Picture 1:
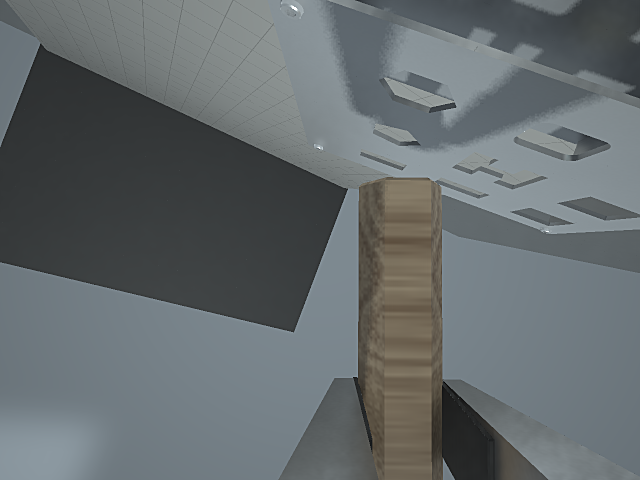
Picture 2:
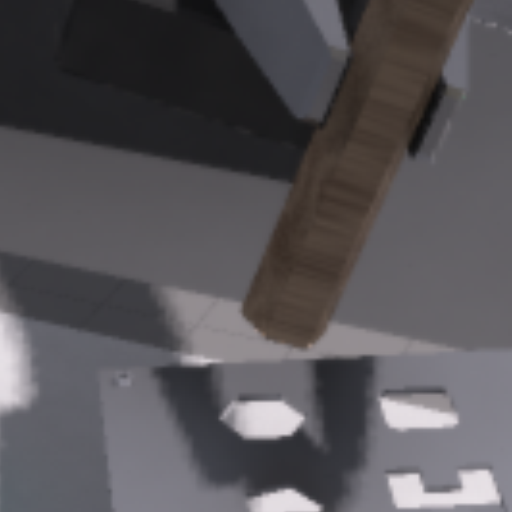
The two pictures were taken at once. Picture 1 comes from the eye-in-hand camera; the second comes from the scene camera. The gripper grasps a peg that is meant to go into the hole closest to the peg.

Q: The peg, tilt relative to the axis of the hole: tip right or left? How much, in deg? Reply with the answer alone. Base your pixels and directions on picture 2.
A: 20.0° left
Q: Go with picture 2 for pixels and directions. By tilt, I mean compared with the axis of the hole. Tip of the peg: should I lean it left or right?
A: Right.
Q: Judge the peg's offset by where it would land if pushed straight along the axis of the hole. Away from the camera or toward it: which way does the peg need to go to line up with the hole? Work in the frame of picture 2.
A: toward
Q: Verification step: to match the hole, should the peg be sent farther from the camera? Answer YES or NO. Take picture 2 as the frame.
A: NO
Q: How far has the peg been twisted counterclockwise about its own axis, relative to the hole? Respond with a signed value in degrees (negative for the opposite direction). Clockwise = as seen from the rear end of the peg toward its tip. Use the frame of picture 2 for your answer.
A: -1.4
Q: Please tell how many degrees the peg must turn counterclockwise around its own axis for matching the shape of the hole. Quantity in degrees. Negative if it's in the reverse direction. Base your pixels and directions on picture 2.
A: +1.4
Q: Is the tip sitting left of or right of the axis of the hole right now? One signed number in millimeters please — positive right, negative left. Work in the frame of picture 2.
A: +3.4
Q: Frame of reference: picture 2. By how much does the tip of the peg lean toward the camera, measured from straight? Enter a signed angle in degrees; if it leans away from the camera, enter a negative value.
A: 3.5°
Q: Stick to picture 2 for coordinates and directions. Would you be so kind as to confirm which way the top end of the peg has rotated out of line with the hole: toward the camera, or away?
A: Away
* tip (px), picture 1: [400, 183]
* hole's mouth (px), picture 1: [417, 93]
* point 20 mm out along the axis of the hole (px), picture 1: [388, 172]
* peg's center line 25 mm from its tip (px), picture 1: [400, 291]
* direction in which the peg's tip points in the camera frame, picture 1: [0.01, -1.00, 0.04]
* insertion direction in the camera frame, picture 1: [0.35, -0.94, 0.01]
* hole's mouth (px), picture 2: [263, 415]
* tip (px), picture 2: [280, 326]
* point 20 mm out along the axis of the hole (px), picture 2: [264, 337]
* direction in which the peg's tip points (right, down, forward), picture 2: [-0.35, 0.75, 0.56]
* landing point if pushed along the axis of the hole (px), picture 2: [278, 412]
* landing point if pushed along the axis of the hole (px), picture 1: [432, 96]
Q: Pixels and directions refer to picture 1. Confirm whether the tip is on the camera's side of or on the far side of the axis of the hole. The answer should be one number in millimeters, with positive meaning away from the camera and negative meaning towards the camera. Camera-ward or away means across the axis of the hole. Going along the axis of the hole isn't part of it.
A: -0.8
